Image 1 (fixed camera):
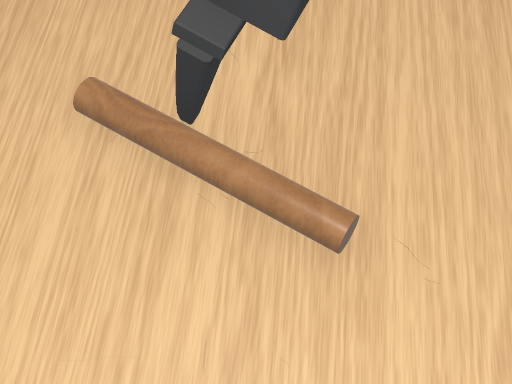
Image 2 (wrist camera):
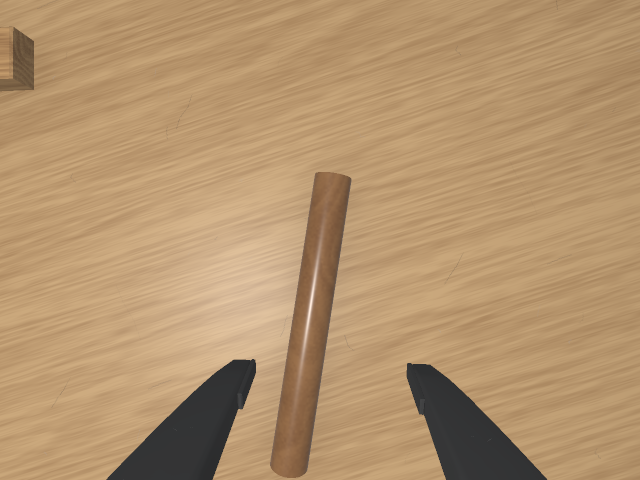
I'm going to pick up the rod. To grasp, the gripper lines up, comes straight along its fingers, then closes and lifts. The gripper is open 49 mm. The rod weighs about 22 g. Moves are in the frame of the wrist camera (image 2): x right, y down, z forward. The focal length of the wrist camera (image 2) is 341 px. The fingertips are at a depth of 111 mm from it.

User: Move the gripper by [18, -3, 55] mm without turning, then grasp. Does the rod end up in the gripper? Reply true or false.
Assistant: false
